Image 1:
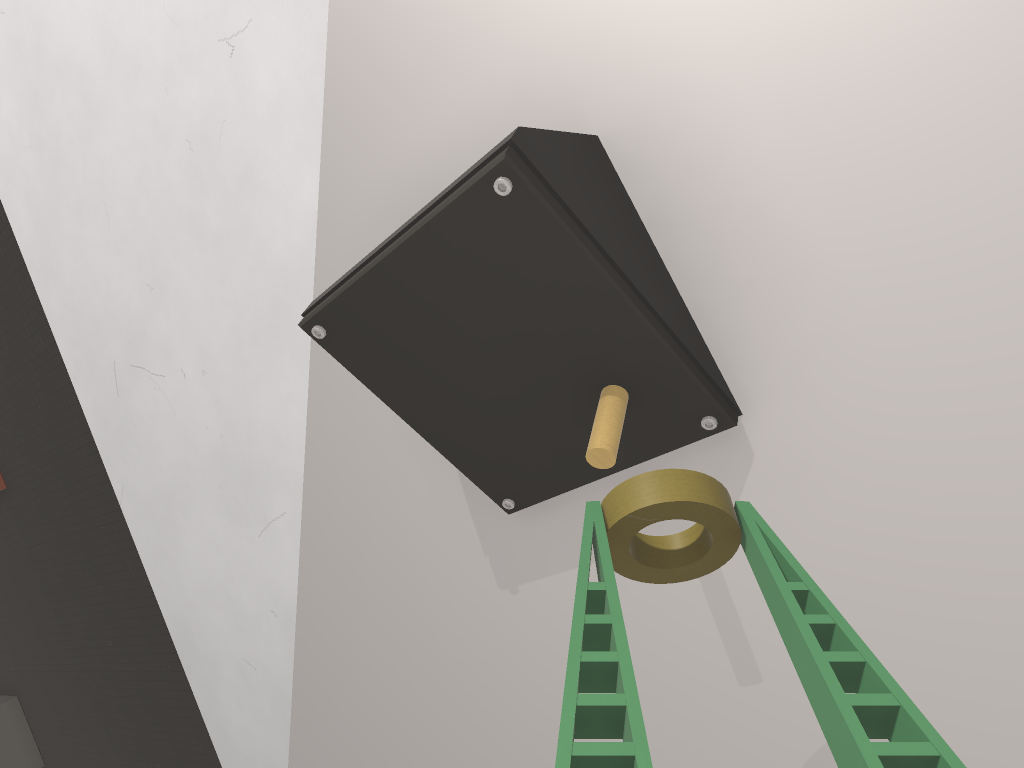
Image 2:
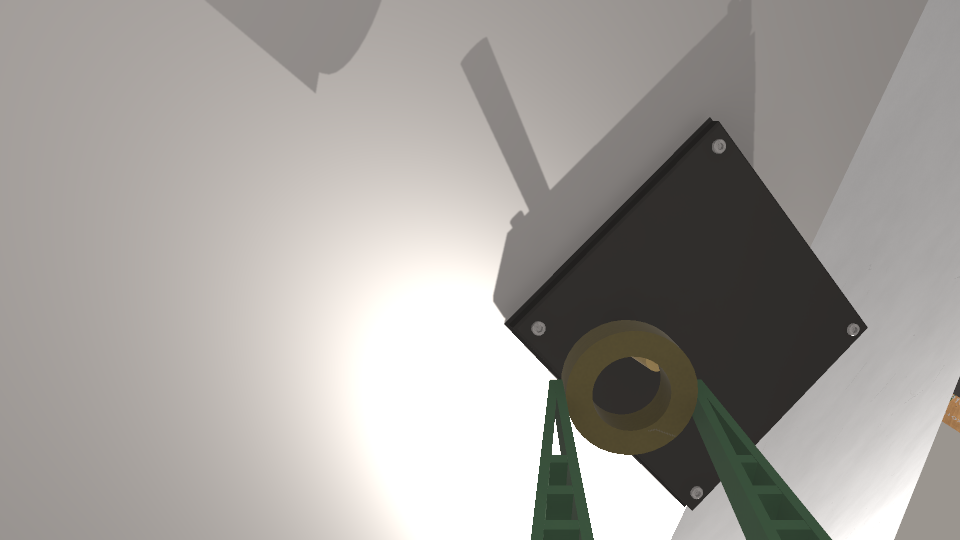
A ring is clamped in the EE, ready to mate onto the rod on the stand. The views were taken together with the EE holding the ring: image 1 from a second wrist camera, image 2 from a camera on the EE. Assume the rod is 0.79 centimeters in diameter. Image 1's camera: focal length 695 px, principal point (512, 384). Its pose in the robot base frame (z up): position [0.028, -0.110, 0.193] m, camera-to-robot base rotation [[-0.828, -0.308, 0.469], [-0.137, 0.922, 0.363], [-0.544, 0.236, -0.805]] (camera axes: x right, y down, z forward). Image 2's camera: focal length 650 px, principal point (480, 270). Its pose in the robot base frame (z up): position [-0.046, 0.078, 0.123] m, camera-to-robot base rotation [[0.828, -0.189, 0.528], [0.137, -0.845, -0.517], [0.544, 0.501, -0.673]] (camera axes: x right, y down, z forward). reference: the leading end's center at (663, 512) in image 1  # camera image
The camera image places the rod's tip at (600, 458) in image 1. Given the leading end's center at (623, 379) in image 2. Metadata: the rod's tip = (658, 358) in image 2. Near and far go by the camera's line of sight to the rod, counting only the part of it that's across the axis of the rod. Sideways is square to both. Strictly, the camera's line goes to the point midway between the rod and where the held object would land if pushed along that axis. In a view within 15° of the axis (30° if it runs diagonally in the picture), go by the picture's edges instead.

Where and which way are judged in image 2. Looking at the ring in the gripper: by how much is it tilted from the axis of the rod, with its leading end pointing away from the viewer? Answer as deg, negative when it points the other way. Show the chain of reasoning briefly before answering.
Leading end at (623, 379)
10 mm back along its center line: (632, 395)
If it were straight, that would be at (642, 394)
The difference has a component of 7.2 px toward the viewer
At about 3.55 px/mm, that's 7.2 / 3.55 = 2.0 mm
Its tail end leans asin(2.0 / 10) = 12° that way, so its leading end points away from the viewer
=> 12
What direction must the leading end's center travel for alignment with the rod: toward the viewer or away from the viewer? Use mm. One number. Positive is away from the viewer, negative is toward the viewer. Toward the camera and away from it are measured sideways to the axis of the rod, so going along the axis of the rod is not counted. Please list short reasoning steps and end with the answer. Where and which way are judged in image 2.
Image 2: leading end at (623, 379), rod at (658, 358)
Image 1: leading end at (663, 512), rod at (600, 458)
Let g be the gap along the axis, d the offset away from image 2's camera, and s the offset downward in image 2
s ≈ 10.0 mm
In image 2 it looks -4.4 mm out along the axis: 0.58 g + 0.82 d - 0.04 s = -4.4
In image 1 it looks 9.0 mm out along the axis: 0.74 g - 0.36 d - 0.57 s = 9.0
Solving: g = 13.0 mm, d = -14.1 mm
=> 14.1
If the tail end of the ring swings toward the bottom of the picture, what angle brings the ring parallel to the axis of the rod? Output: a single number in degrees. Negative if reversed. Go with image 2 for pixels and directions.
-9
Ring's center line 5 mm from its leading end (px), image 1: (667, 529)
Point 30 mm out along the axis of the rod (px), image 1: (579, 553)
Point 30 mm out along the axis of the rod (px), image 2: (723, 398)
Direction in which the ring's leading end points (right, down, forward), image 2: [0.00, -0.20, 0.98]
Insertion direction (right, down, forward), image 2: [-0.25, -0.19, 0.95]
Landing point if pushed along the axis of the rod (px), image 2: (601, 362)
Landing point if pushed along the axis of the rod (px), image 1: (668, 471)
